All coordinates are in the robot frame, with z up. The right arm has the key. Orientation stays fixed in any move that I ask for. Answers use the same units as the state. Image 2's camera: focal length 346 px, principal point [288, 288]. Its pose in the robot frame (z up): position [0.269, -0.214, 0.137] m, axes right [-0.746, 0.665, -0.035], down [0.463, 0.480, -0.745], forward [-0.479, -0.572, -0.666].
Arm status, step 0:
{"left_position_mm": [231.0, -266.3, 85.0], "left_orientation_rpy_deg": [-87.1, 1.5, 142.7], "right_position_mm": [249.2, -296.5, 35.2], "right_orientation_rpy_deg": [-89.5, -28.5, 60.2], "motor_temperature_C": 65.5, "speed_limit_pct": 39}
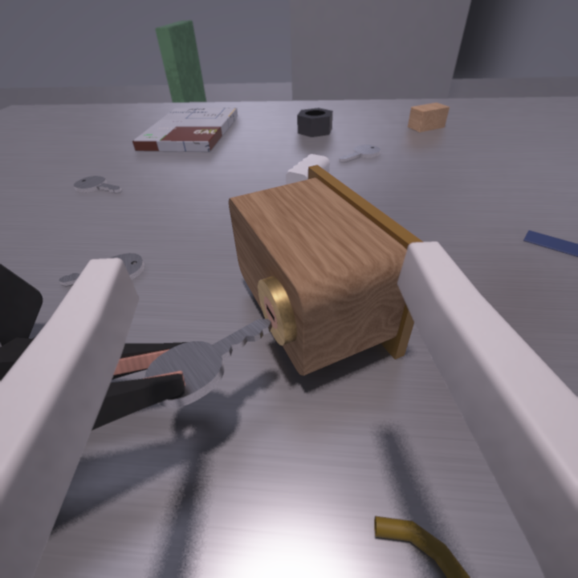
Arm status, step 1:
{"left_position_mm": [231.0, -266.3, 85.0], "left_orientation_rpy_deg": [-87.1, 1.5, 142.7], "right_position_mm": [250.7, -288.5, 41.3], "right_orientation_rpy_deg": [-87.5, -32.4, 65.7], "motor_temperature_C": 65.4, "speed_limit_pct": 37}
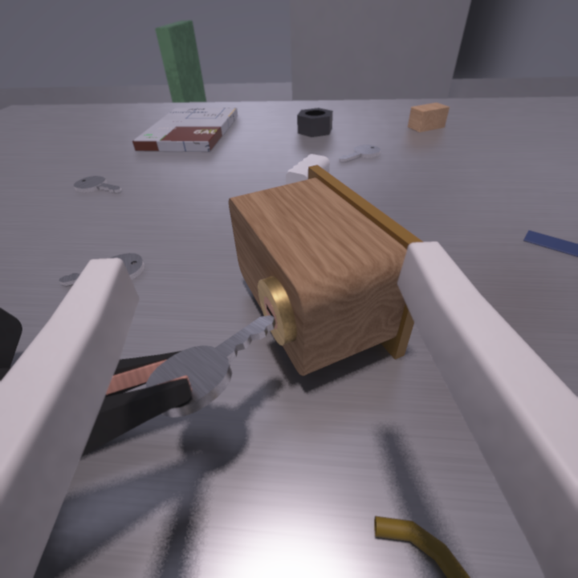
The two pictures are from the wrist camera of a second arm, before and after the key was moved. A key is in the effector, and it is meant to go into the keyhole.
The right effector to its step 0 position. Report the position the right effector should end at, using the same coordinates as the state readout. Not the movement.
[249.2, -296.5, 35.2]

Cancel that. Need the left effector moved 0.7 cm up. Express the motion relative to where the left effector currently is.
[0.0, 0.0, 7.0]
